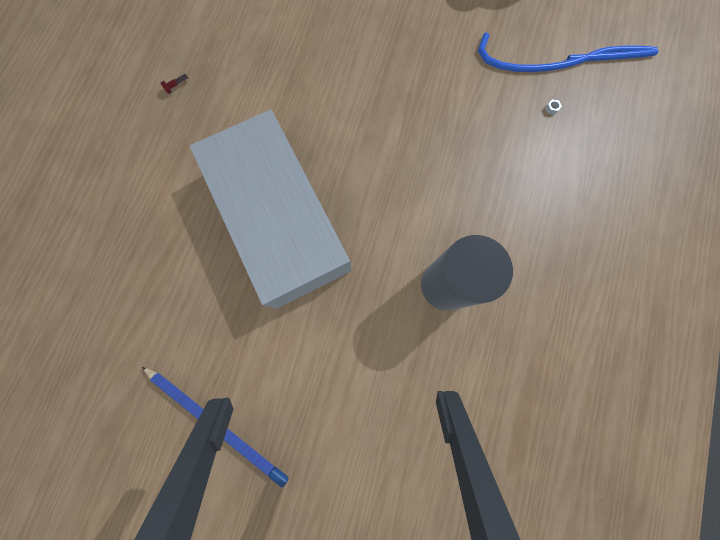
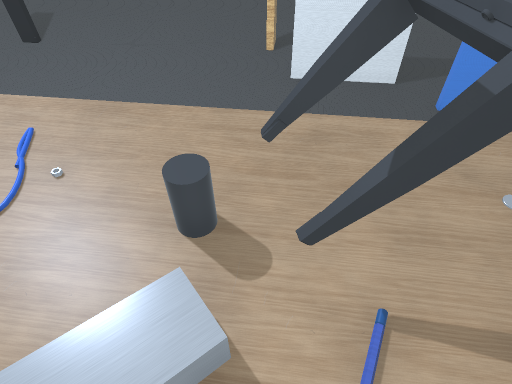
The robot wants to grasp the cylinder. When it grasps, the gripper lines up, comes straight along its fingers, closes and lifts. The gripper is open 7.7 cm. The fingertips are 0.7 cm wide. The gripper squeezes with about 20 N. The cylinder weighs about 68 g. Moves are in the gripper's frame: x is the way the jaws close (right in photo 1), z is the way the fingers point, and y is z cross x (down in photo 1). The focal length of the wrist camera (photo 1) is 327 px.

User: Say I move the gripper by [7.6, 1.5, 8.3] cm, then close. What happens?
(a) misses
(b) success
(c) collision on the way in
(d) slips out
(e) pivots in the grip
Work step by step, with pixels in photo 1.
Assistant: Open fingertips: [403, 291] and [527, 287]
Their height above the table: 4.3 cm
Way in: clear.
The fingers overlap it by 1.8 cm from their tips.
Width at the pads: 3.5 cm
Once gripped, the pads press on it about 20° from head-on.
Weight: about 68 g
Center of mass: [459, 278]
The pads can hold that.
Answer: b
